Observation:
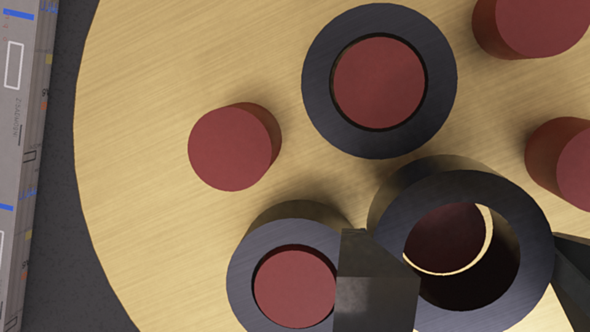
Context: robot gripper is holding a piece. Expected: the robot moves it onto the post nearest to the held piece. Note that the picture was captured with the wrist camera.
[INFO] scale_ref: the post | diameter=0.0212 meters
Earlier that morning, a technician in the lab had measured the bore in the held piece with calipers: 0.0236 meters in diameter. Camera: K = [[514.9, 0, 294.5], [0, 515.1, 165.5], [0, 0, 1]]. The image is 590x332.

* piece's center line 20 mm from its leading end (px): (460, 257)
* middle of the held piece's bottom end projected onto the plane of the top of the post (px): (442, 228)
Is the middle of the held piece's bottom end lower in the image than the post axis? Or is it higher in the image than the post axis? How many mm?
higher, 1.0 mm
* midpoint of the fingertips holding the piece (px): (448, 239)
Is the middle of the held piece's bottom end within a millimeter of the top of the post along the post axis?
yes
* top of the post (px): (441, 232)
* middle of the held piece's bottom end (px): (442, 229)
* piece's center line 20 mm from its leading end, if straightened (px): (460, 258)
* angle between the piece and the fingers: 13°
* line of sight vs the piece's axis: 20°
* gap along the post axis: 0.2 mm
